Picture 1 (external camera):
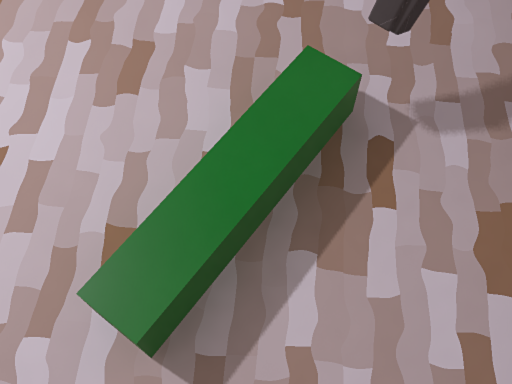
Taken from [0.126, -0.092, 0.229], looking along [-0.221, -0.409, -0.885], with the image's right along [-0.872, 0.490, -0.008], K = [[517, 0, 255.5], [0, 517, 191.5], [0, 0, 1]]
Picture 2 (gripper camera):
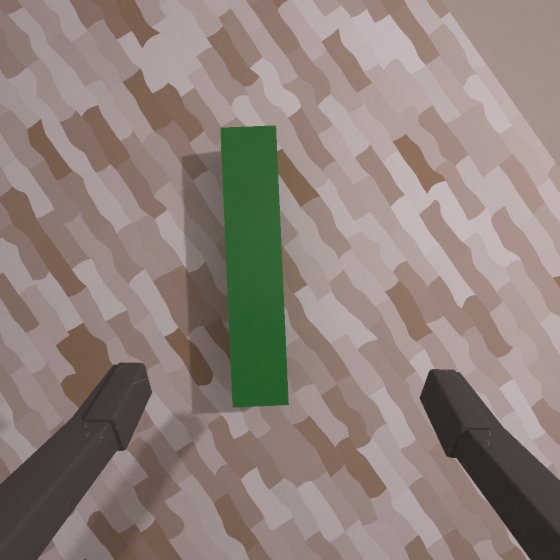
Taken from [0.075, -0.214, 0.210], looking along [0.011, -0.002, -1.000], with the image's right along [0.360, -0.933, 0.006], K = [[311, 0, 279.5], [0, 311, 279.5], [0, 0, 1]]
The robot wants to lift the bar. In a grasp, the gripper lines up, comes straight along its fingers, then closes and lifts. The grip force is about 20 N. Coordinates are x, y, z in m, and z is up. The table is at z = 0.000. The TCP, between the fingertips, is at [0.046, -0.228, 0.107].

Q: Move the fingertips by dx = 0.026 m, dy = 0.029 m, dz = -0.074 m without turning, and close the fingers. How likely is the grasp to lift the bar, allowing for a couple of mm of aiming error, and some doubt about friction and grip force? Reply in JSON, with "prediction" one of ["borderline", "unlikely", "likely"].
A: {"prediction": "borderline"}
